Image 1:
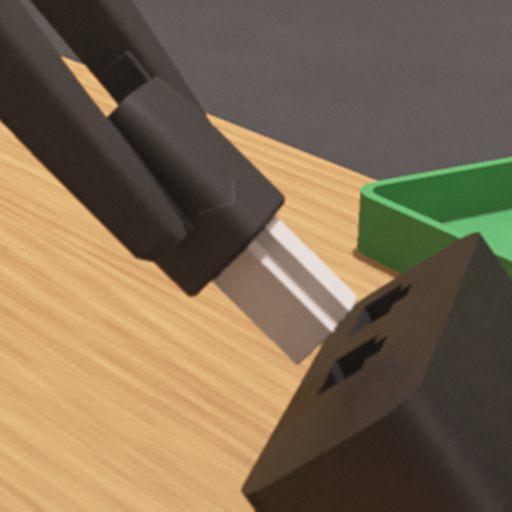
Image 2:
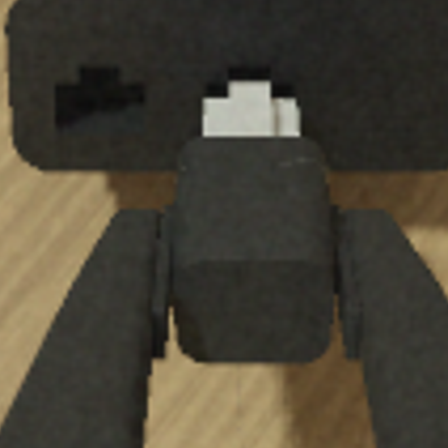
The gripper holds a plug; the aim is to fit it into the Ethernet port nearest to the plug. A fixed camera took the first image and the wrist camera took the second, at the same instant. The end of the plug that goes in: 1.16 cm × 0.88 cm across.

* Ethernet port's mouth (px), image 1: (348, 364)
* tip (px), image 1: (325, 332)
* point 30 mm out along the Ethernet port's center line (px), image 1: (211, 170)
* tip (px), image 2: (250, 120)
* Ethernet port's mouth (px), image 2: (249, 108)
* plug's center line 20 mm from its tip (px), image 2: (251, 210)
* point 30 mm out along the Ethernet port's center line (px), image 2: (255, 196)
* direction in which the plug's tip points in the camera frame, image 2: [0.01, -0.48, 0.88]
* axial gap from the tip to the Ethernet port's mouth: 5.0 mm
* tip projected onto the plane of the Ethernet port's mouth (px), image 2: (249, 108)
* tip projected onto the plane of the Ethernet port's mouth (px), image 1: (347, 364)

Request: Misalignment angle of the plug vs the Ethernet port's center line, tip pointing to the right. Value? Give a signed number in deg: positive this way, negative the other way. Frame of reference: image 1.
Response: +10

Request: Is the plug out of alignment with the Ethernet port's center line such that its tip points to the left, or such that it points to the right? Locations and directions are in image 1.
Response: right

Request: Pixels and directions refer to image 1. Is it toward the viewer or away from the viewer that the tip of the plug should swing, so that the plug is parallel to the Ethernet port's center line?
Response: away

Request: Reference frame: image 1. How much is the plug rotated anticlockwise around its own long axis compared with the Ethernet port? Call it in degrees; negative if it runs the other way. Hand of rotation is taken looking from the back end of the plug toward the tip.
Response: 0

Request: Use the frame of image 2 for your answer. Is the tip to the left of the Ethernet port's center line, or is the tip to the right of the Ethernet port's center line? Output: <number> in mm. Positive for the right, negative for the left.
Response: 0.0
